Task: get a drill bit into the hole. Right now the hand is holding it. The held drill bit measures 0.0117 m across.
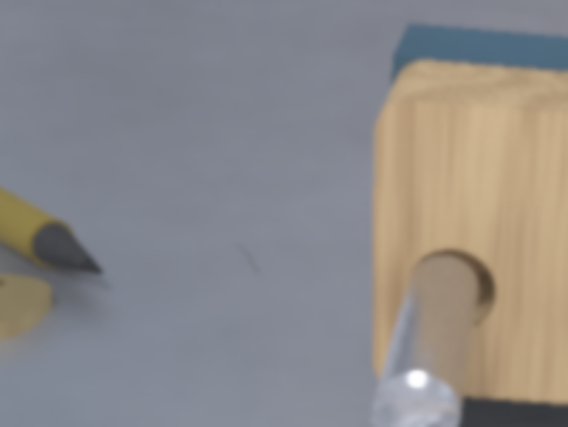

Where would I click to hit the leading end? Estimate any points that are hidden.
(443, 286)
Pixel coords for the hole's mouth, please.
(451, 291)
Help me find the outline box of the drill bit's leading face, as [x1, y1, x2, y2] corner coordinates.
[415, 259, 472, 312]
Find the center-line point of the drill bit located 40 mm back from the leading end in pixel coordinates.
(419, 398)
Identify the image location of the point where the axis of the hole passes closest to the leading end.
(449, 304)
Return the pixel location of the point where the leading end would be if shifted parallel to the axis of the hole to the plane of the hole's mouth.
(446, 272)
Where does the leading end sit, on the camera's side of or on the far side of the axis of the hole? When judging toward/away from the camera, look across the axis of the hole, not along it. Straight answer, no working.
Camera's side
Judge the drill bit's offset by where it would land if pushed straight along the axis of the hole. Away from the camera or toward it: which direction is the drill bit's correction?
Away from the camera.
